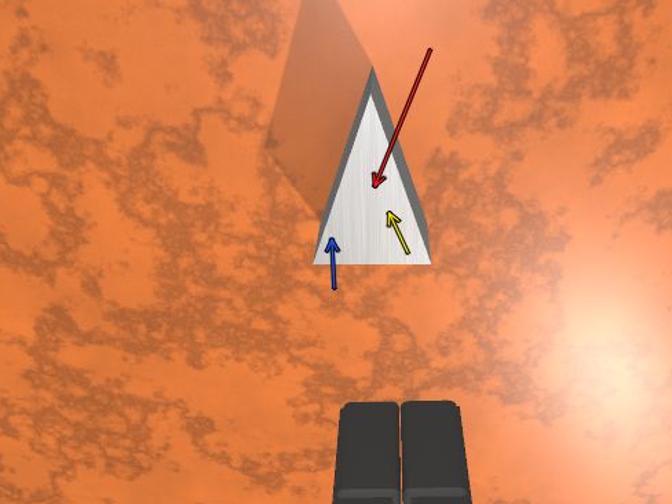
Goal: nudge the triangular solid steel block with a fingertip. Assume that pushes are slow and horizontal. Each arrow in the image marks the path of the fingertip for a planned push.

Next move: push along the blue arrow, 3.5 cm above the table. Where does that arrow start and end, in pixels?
From (334, 288) to (331, 239)

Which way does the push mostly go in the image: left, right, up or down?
up

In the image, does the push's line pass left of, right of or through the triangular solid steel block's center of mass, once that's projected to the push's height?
Left of it

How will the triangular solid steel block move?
It slides, and turns clockwise by about 10° (seen from above).
